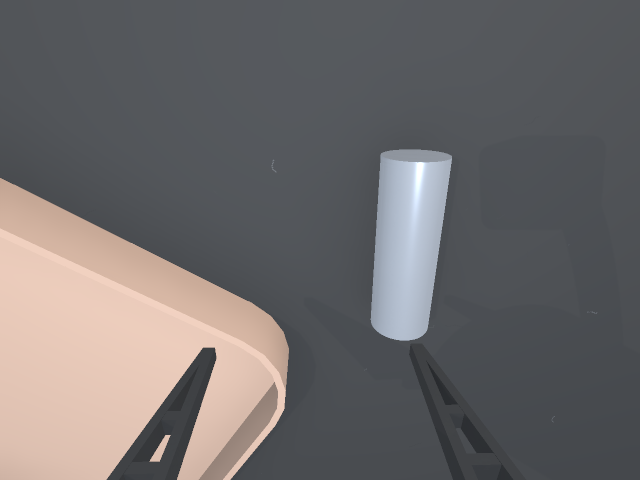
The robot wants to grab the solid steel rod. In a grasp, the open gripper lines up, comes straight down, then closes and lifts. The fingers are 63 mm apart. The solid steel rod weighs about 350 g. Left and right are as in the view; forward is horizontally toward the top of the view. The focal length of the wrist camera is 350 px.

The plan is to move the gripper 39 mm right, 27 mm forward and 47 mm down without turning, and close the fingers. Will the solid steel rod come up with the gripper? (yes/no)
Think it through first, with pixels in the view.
Open fingertips: (331, 220) and (480, 219)
Their height above the table: 14 mm
Way in: clear.
The fingers overlap it by 13 mm from their tips.
Width at the pads: 26 mm
Once gripped, the pads press on it about 5° from head-on.
Weight: about 350 g
Center of mass: (406, 247), 13 mm horizontally from the middle of where it's gripped
The pads can hold that.
Answer: yes
